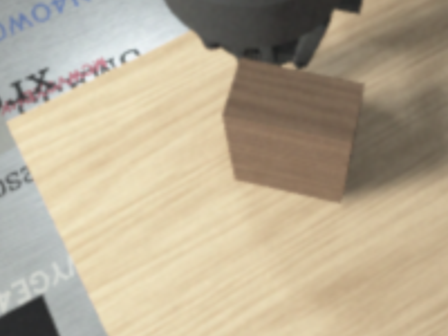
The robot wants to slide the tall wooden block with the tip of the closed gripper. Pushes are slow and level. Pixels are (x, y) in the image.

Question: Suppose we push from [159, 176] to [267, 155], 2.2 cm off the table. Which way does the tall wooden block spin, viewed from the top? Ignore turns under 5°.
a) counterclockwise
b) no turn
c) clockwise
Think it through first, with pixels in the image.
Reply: In the image, it goes mostly right.
The center of mass is at [294, 136]. Projected to the push's height, it's at [293, 150].
The push's line passes through the center of mass.
Pushing right, through the center of mass, slides it with almost no turn.
Answer: b
